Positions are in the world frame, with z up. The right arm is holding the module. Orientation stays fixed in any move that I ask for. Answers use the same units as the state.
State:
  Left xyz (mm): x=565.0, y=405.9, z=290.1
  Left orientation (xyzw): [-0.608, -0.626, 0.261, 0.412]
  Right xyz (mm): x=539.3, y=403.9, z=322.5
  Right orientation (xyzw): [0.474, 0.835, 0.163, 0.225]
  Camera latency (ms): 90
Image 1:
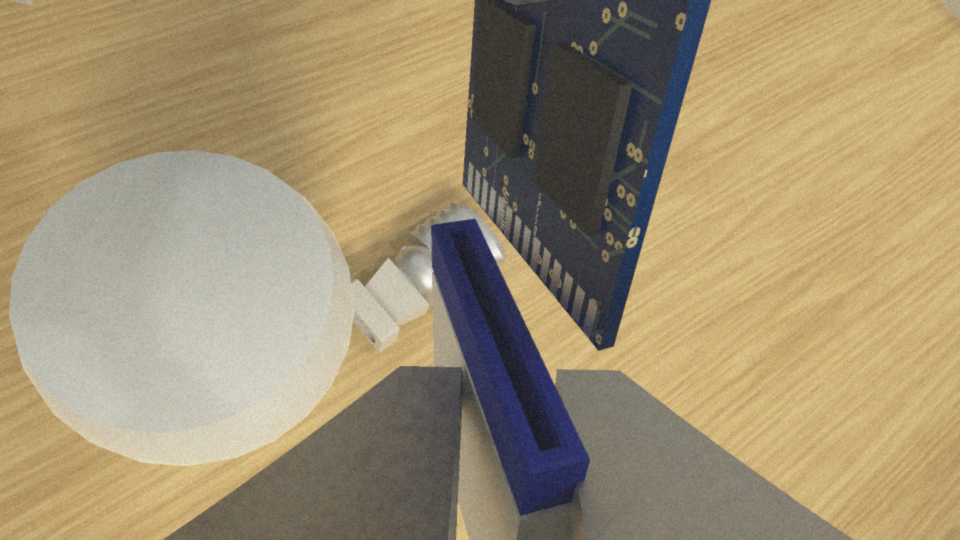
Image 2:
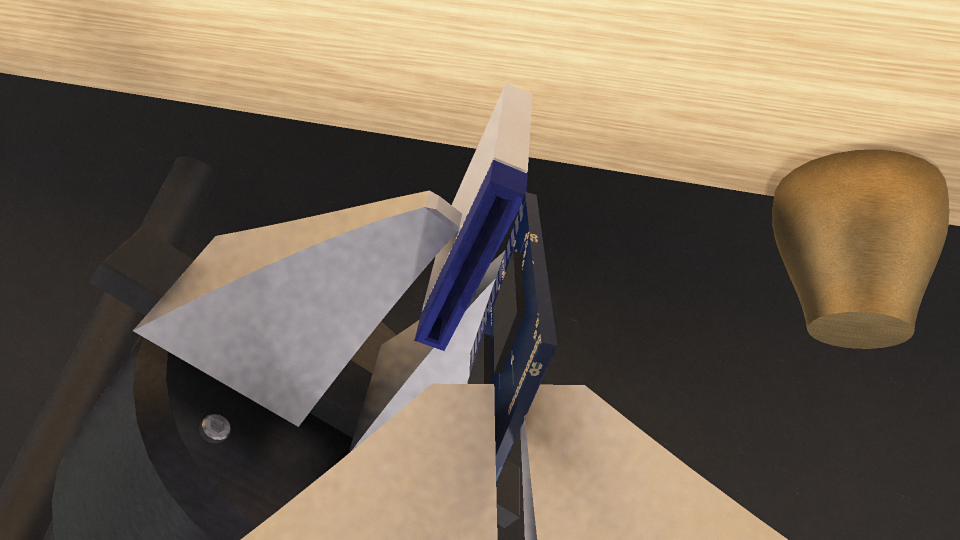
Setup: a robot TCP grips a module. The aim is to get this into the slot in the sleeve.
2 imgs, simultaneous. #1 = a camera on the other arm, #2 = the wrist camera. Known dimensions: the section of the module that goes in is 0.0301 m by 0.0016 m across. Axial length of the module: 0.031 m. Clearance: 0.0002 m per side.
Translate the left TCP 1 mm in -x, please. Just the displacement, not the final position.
x=-1.0, y=0.0, z=0.0
